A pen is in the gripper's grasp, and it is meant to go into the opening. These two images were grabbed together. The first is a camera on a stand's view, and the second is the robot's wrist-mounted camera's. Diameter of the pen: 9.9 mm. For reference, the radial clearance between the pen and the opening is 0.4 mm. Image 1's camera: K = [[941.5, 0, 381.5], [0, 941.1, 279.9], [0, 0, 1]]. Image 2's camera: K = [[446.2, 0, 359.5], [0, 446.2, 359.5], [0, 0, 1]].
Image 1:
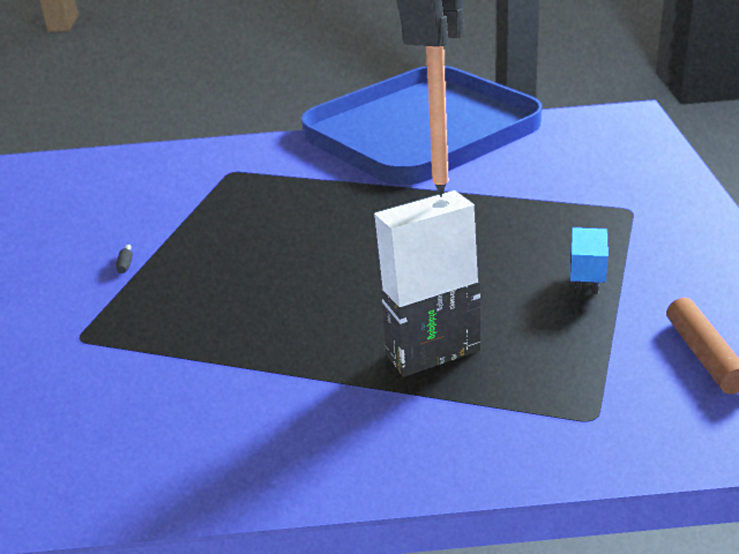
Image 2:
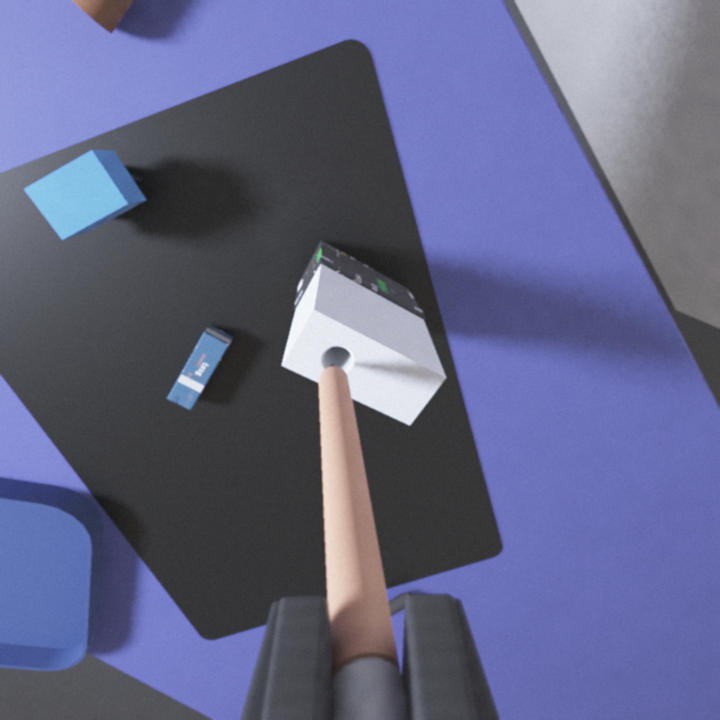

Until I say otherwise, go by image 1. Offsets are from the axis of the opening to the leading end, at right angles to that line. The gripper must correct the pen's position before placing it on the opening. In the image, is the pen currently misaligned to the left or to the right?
To the right
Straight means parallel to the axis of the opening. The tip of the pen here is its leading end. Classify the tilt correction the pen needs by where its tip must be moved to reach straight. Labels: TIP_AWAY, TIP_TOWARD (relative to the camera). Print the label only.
TIP_TOWARD
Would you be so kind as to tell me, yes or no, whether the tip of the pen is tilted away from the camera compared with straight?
Yes
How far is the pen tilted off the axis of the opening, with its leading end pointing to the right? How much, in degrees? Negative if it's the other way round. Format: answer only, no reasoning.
-1
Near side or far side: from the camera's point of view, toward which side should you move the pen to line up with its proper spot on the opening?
Near side
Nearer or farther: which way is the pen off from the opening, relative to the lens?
Farther
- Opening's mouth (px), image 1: [439, 204]
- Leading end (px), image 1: [441, 197]
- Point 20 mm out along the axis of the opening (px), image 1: [437, 174]
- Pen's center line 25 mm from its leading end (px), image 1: [439, 162]
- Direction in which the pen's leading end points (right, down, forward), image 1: [0.07, 0.81, 0.58]
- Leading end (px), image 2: [332, 364]
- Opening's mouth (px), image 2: [337, 360]
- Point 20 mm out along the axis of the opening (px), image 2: [336, 389]
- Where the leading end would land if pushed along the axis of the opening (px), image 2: [332, 360]
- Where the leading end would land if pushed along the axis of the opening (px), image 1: [441, 202]
